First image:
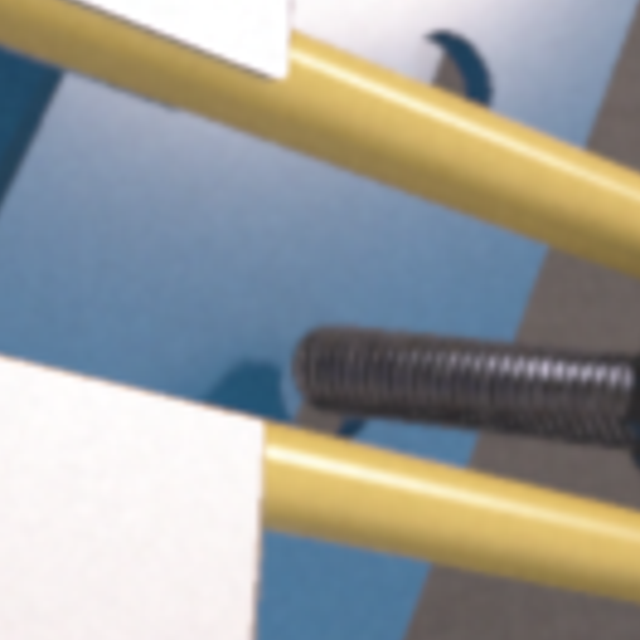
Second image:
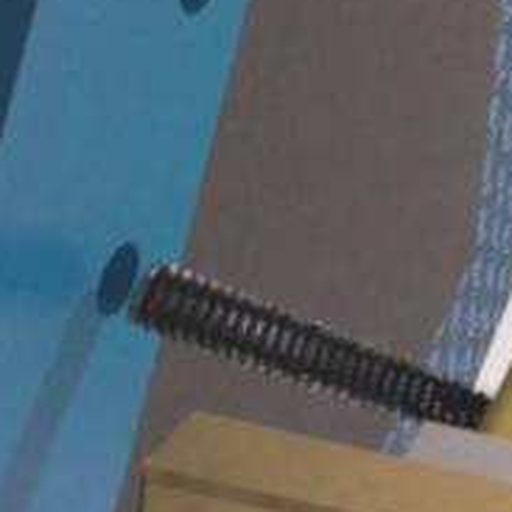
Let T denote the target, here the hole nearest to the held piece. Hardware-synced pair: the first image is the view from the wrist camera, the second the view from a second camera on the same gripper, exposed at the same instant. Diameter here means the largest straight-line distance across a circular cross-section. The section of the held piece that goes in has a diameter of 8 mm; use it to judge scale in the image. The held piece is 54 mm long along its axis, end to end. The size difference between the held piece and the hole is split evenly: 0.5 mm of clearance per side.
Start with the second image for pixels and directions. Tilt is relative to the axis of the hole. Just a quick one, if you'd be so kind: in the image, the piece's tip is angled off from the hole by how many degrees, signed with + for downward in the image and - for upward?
-8°
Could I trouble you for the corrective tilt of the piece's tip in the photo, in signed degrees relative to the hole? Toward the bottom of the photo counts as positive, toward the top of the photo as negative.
+8°
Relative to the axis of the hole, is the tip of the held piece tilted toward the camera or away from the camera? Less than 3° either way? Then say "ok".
toward
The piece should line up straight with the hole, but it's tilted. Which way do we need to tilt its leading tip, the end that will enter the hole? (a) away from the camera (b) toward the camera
a
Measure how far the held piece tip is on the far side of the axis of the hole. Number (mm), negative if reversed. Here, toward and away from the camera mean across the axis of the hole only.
-3
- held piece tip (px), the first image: (328, 368)
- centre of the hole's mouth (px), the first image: (327, 393)
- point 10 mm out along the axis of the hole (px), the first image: (398, 380)
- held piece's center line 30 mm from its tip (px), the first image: (567, 395)
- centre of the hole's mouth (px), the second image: (118, 279)
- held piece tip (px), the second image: (144, 291)
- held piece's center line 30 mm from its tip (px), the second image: (400, 388)
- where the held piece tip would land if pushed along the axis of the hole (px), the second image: (105, 282)
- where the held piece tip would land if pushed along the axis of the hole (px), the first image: (298, 375)
